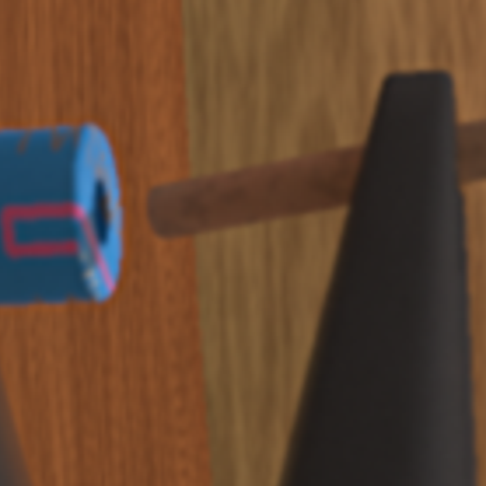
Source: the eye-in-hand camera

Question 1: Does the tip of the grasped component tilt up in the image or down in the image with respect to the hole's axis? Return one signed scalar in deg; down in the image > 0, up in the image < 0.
7
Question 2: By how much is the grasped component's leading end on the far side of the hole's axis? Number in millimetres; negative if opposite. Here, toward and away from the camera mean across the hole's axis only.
-1
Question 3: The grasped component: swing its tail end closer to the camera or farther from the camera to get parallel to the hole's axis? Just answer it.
farther
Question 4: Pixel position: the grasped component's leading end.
(161,212)
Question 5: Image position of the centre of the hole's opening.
(101,212)
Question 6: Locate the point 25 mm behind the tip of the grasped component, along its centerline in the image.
(442,157)
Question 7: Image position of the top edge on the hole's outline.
(99,178)
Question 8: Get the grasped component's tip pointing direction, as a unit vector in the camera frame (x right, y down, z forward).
[-0.92, 0.19, 0.34]
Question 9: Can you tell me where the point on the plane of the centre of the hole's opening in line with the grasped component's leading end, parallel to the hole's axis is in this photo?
(97,216)
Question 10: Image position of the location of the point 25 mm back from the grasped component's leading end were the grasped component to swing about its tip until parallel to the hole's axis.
(472,194)
